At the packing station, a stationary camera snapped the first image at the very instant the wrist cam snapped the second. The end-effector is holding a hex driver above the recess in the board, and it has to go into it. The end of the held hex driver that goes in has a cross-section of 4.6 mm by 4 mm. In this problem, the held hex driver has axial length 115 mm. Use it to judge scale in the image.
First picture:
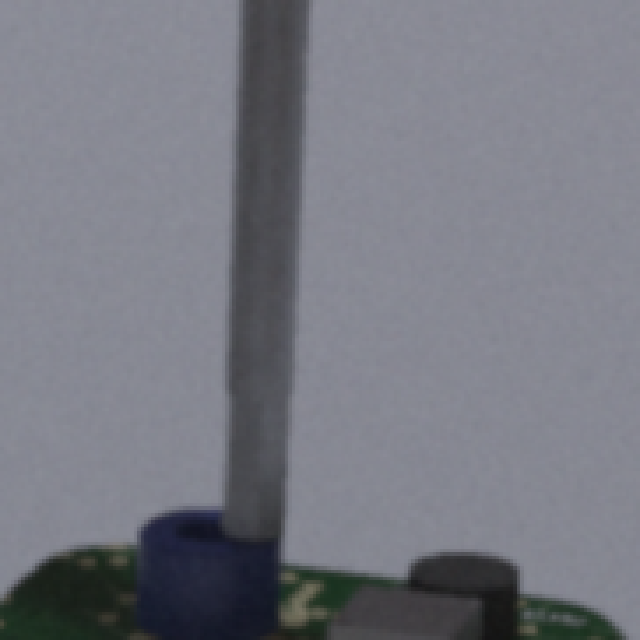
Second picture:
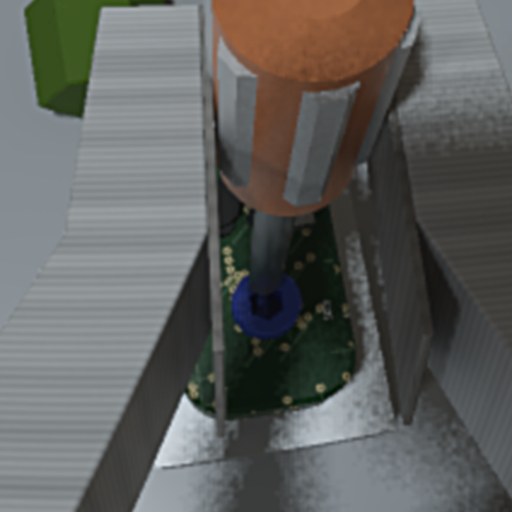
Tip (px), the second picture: (263, 281)
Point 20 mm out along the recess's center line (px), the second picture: (272, 280)
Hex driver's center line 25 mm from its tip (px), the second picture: (269, 249)

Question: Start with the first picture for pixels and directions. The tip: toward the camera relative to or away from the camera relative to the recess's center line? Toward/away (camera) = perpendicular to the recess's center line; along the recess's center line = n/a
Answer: Toward

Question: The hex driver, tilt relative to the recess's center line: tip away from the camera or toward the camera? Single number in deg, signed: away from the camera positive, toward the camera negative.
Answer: 0
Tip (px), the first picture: (253, 532)
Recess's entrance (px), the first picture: (210, 529)
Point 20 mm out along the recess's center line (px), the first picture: (217, 243)
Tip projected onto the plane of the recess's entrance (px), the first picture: (253, 535)
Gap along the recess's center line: 0.2 mm
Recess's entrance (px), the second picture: (266, 301)

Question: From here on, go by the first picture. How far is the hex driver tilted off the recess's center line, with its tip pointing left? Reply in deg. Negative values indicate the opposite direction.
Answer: 1

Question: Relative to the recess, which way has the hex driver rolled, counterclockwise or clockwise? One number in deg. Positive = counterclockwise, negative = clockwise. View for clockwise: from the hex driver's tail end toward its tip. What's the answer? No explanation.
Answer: -6
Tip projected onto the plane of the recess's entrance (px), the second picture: (263, 282)
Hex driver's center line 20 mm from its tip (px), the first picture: (265, 245)

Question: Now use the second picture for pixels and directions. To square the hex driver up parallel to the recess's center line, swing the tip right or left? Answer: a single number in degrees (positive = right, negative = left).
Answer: 0
